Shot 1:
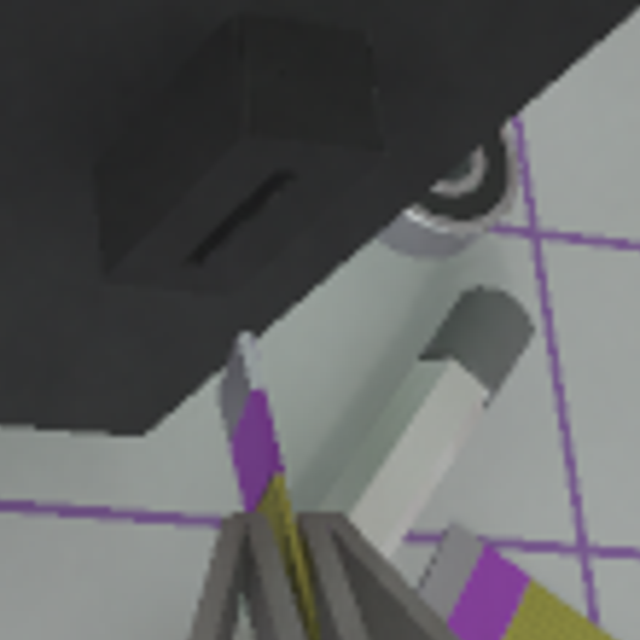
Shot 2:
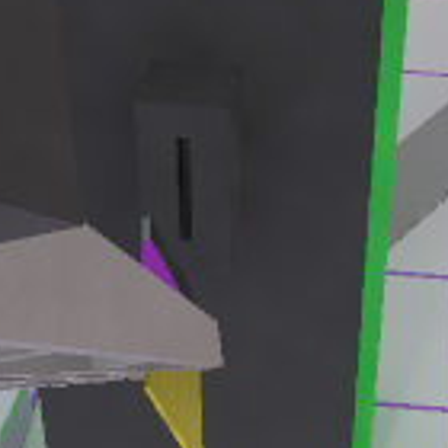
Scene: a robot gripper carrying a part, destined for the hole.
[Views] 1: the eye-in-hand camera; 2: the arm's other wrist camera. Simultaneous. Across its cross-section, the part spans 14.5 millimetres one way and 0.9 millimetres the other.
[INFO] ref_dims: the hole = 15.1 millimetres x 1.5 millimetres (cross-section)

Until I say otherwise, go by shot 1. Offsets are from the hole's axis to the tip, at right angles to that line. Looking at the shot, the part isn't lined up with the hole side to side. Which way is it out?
Left
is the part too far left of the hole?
yes
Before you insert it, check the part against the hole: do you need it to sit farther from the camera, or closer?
Closer
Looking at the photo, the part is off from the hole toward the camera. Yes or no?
No
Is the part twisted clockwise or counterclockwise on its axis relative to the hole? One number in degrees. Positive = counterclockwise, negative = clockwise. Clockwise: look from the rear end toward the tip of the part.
20.9
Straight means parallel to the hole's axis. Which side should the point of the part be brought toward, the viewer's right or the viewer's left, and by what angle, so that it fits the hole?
The viewer's right, 7.0°
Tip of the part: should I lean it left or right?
Right.
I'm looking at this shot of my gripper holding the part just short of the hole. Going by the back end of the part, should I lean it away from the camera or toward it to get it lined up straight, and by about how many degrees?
Toward the camera, 7.0°
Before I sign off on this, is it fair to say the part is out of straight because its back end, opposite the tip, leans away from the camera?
Yes
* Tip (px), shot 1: (233, 363)
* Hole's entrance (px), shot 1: (238, 220)
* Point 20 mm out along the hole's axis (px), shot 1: (268, 485)
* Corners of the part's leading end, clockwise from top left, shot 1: (237, 334), (251, 331), (228, 390), (216, 393)
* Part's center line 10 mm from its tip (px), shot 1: (265, 499)
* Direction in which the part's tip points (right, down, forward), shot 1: [-0.20, -0.93, 0.30]
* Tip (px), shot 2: (171, 261)
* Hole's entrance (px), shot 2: (184, 192)
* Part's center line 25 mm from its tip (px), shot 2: (174, 417)
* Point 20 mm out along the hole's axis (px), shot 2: (157, 297)
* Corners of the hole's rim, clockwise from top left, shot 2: (176, 139), (188, 140), (192, 242), (180, 241)
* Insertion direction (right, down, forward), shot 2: [0.07, -0.69, 0.72]
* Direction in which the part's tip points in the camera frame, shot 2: [-0.09, -0.73, 0.68]
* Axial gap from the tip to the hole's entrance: 9.8 mm
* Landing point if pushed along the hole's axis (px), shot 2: (184, 211)
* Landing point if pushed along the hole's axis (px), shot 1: (219, 237)
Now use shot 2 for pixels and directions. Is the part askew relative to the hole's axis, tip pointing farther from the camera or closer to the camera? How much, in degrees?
Closer, 0.5°
